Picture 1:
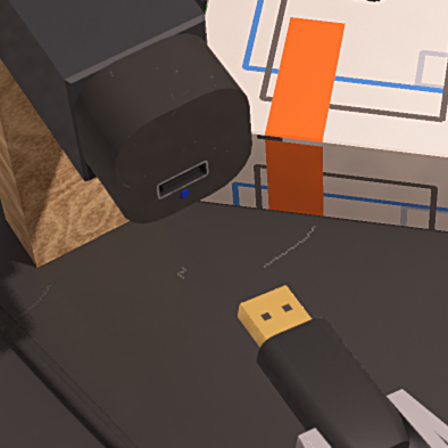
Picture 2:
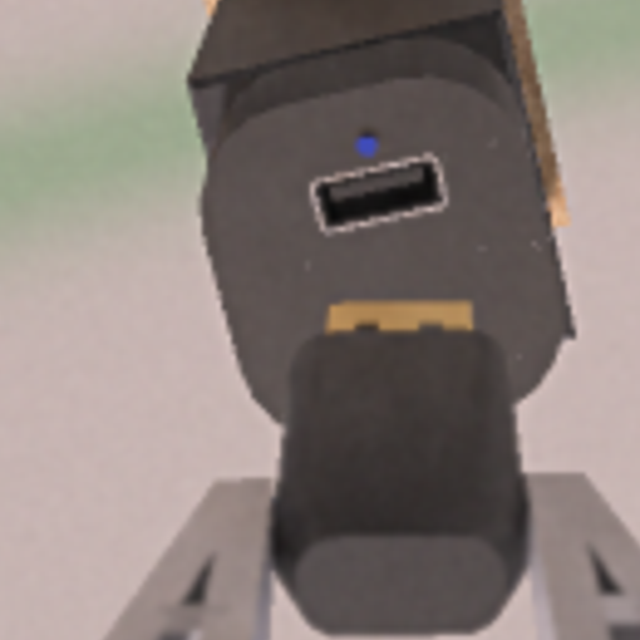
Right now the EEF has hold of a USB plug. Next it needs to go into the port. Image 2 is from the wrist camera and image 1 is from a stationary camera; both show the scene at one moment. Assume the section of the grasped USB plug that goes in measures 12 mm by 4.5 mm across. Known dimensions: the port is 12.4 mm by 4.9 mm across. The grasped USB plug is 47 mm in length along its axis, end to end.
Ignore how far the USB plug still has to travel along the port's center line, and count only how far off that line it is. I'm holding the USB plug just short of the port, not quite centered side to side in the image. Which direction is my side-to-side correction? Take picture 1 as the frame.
Rightward.
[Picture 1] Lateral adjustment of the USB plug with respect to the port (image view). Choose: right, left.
Right
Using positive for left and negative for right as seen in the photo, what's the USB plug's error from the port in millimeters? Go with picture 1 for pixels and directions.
+2 mm
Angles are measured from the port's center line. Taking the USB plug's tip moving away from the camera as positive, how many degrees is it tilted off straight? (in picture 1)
2°
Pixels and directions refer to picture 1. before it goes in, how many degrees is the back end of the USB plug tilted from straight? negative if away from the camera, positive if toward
+2°
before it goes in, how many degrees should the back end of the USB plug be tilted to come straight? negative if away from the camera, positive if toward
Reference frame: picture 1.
-2°
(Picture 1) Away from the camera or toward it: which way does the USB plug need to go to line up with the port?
away
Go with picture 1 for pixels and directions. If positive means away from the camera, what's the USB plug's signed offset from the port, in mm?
-2 mm
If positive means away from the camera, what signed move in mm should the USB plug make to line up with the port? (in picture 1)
+2 mm
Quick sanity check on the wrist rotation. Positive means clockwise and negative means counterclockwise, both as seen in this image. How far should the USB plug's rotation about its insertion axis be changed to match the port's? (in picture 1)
-12°
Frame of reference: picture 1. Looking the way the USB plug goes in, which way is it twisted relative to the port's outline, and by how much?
Clockwise, 12°
